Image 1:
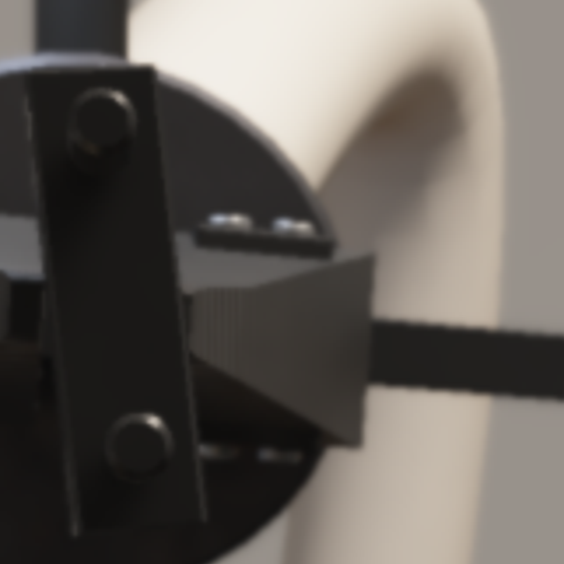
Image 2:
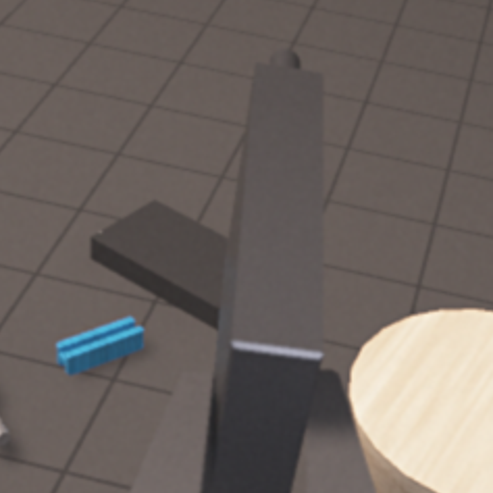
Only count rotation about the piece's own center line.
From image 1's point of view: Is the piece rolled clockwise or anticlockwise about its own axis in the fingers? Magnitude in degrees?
anticlockwise, 10°
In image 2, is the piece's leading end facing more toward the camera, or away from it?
away
